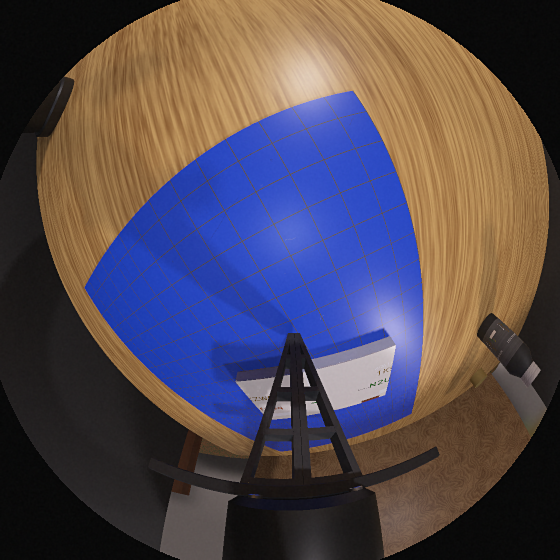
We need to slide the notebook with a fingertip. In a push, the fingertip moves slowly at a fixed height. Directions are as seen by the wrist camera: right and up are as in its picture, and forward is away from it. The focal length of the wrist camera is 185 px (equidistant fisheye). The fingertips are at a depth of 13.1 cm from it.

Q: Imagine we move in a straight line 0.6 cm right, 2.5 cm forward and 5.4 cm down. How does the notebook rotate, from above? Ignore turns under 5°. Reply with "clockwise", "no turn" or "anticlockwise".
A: anticlockwise

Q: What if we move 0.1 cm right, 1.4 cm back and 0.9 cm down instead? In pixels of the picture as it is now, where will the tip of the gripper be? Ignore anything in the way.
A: [297, 357]

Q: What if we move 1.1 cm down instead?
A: [293, 351]
